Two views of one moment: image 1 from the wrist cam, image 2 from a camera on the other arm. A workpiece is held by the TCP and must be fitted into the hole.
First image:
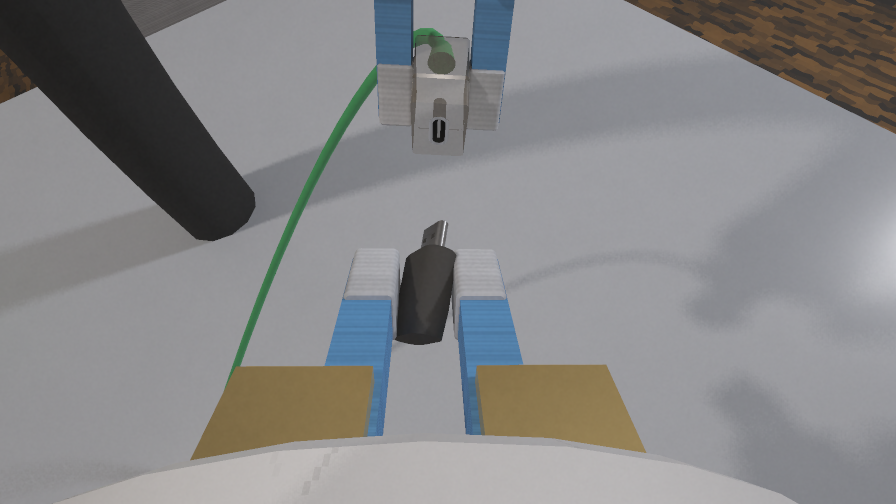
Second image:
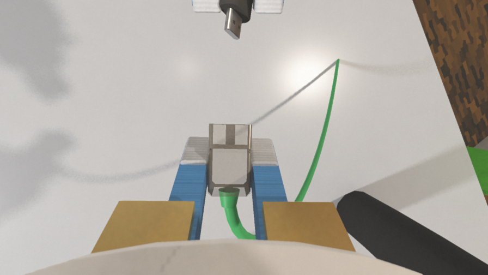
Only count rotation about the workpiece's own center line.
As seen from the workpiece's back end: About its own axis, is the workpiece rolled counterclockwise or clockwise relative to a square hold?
clockwise
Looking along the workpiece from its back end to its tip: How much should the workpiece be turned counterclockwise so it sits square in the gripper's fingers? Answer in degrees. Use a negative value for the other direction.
29
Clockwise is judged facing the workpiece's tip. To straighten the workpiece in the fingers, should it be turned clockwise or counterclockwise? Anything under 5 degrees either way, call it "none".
clockwise
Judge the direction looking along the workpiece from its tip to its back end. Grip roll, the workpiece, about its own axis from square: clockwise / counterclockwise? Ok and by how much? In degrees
29 degrees counterclockwise
